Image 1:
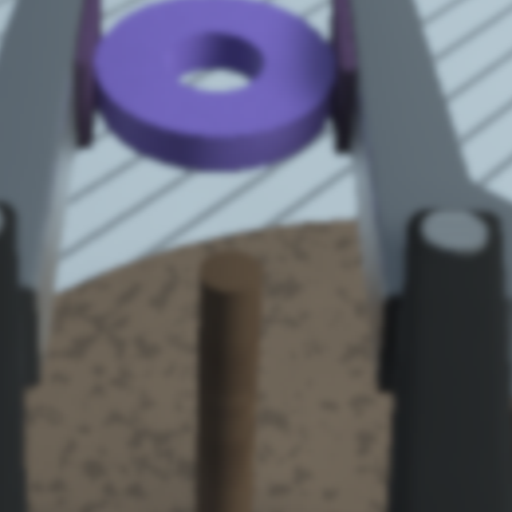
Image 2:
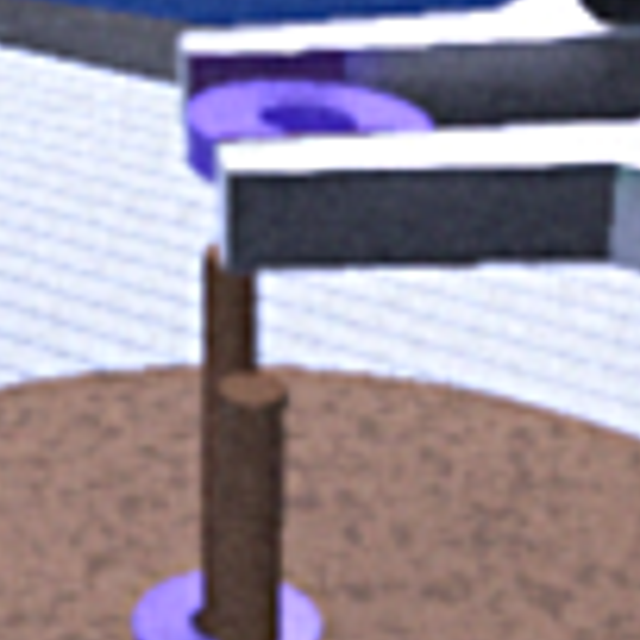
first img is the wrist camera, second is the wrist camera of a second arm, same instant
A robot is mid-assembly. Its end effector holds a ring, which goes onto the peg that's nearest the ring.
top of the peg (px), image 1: x=230, y=270
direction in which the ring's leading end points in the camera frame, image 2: [-0.03, 0.93, 0.37]
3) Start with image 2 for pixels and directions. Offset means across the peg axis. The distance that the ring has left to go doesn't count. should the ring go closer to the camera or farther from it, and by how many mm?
farther from the camera, 1.5 mm
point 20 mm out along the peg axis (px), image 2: x=257, y=191
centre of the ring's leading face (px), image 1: x=214, y=99
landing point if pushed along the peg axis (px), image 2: x=297, y=396
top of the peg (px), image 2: x=253, y=388
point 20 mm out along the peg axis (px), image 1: x=236, y=105
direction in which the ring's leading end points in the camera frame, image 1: [-0.03, 0.82, 0.57]
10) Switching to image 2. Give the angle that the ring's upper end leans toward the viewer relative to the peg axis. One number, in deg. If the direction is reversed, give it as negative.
-1
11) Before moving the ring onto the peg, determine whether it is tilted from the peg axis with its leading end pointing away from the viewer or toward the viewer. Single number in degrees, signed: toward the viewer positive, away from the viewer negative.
+1
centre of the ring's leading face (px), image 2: x=303, y=165
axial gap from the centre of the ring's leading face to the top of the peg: 23.2 mm
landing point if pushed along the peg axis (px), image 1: x=209, y=295
